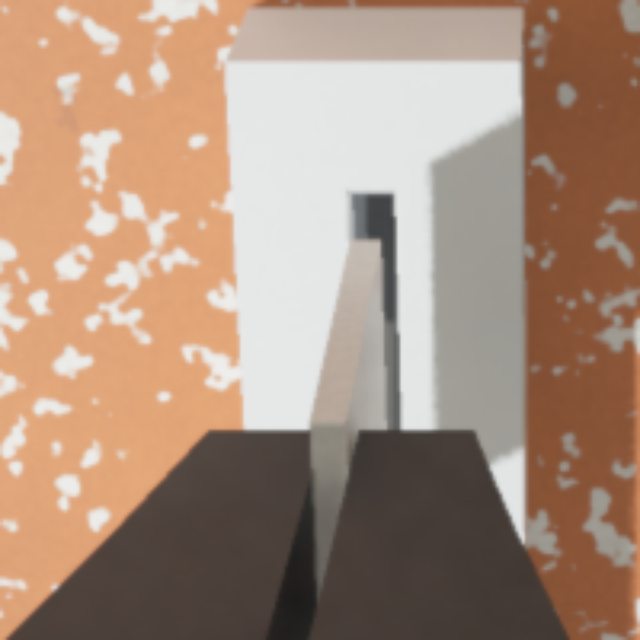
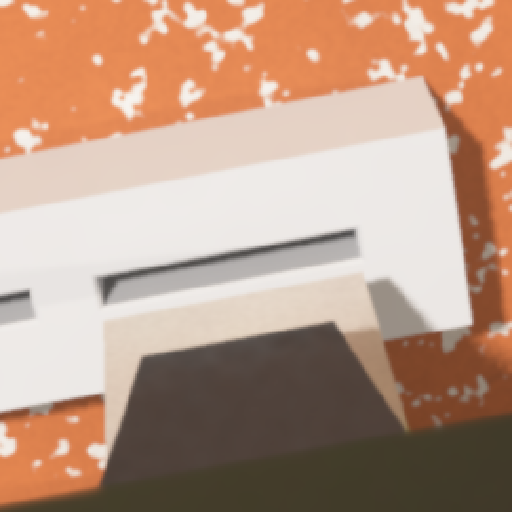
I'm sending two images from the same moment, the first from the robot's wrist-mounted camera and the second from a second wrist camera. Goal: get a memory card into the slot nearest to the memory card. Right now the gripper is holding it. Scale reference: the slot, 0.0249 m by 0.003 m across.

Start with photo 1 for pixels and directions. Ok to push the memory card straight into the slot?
Yes. It's lined up and straight, so guide it straight in.
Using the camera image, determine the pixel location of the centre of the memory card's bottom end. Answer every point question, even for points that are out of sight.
(370, 404)
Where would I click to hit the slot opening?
(378, 359)
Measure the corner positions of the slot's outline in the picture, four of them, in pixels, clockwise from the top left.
(351, 193), (395, 193), (403, 516), (362, 516)
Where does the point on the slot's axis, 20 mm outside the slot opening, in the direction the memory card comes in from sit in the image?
(359, 471)
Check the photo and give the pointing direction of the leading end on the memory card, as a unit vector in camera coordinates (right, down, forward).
[0.00, -0.41, 0.91]
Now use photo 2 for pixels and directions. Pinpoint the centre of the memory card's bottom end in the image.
(234, 305)
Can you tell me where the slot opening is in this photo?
(228, 269)
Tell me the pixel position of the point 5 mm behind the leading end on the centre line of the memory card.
(237, 329)
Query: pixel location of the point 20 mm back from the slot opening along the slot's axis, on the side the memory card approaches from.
(242, 361)
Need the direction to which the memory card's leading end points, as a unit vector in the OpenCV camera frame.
[0.00, -0.44, 0.90]
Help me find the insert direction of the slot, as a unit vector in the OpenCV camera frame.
[0.00, -0.44, 0.90]
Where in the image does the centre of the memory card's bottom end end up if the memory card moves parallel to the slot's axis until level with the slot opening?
(228, 269)
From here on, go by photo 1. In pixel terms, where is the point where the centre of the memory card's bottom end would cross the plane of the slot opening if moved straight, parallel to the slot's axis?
(378, 359)
